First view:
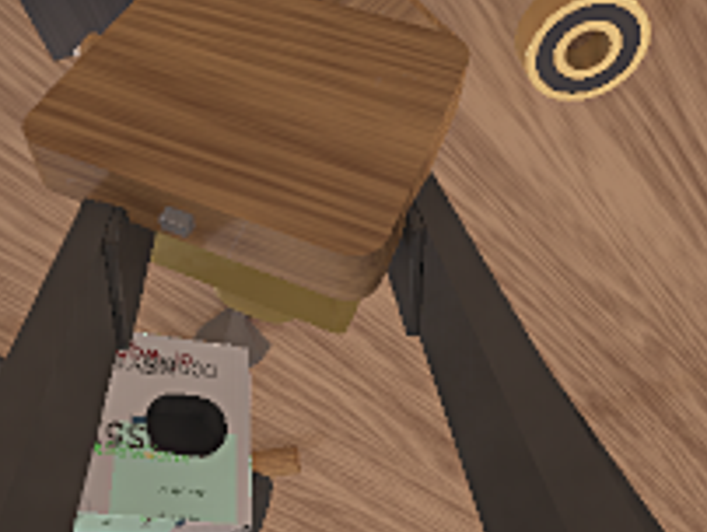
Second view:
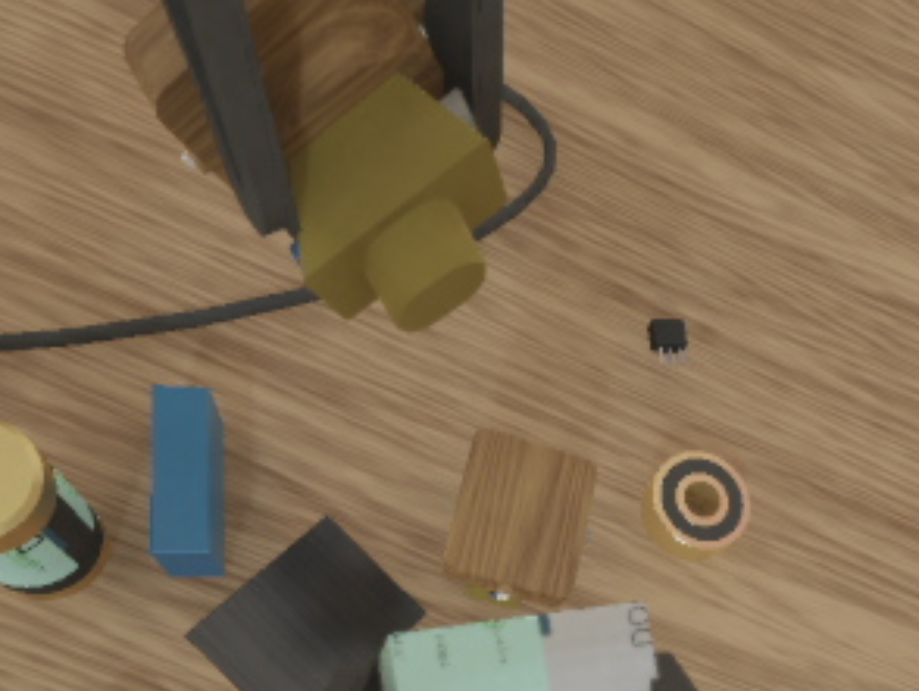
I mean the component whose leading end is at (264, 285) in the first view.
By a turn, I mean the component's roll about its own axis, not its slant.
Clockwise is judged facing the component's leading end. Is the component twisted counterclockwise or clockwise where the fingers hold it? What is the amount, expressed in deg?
27 deg counterclockwise
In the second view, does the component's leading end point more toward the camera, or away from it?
toward
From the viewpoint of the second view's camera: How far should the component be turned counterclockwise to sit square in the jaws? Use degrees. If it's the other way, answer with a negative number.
-27
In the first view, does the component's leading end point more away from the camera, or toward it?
away
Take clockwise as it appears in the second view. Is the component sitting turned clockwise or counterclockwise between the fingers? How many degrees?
27 deg counterclockwise
